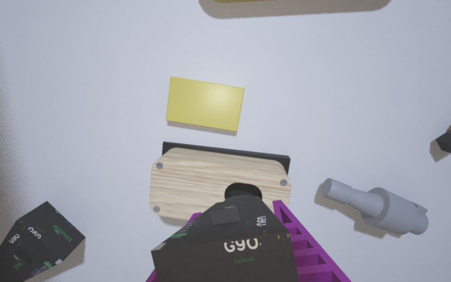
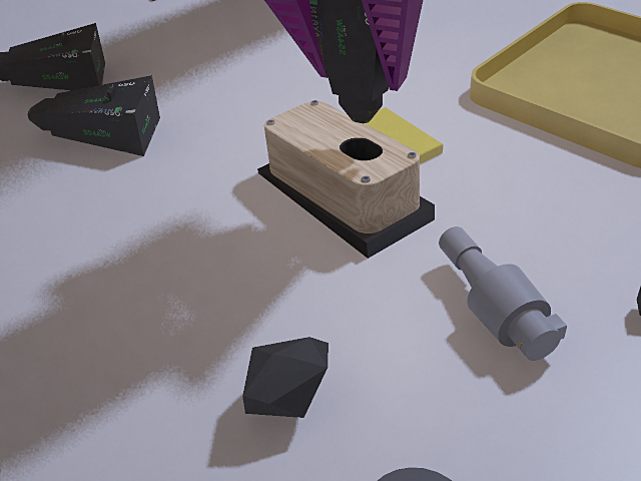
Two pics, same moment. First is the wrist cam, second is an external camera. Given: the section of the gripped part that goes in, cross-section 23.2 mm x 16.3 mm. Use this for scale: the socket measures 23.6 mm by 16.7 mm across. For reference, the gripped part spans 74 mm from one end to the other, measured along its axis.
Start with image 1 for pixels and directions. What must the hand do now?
Tilt the gripped part's tail end 2.6 degrees right and 4.8 degrees farther from the camera, pivoting on its tip. Twist it 18.9 degrees clockwise, as seen from its tail end. Shift the gripped part 1 mm right and 2 mm farther from the camera. Then push it straight in.
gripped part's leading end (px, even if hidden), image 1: (241, 204)
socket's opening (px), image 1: (243, 196)
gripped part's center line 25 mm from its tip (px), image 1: (238, 221)
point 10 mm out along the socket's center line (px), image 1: (243, 202)
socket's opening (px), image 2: (360, 148)
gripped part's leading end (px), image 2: (361, 120)
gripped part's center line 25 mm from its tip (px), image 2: (359, 73)
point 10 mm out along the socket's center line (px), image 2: (360, 132)
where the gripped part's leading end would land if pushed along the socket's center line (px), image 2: (362, 146)
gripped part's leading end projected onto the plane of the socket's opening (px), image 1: (242, 193)
